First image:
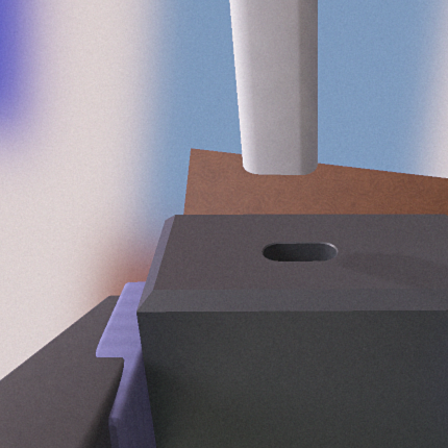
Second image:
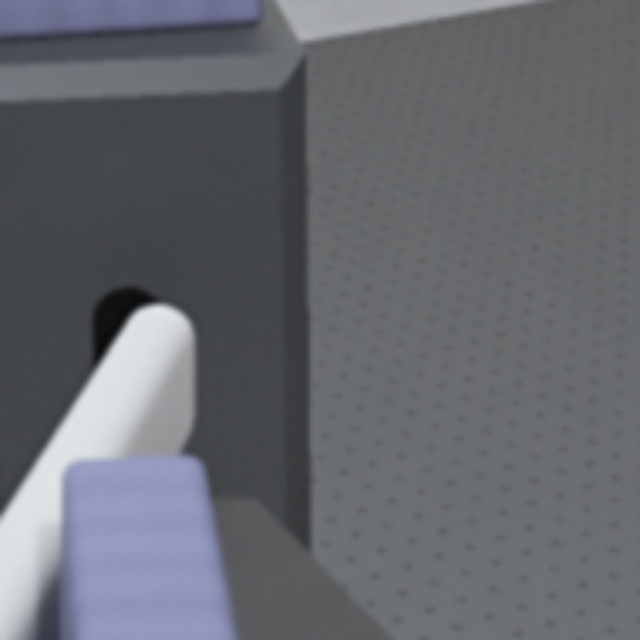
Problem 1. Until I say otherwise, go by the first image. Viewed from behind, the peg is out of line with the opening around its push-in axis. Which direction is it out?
Clockwise
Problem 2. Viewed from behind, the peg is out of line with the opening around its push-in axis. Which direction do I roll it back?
Counterclockwise
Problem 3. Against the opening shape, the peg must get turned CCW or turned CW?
CCW
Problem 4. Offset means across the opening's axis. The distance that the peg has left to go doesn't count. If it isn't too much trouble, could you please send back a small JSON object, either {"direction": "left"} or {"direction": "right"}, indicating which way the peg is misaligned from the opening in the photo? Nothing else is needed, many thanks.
{"direction": "left"}
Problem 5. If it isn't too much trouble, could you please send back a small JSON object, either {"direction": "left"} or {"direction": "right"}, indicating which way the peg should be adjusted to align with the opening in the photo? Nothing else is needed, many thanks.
{"direction": "right"}
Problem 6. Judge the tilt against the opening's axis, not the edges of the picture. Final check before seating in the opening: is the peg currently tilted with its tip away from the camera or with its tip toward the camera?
It is tilted with its tip 13° away from the camera.
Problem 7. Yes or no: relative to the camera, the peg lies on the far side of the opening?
Yes
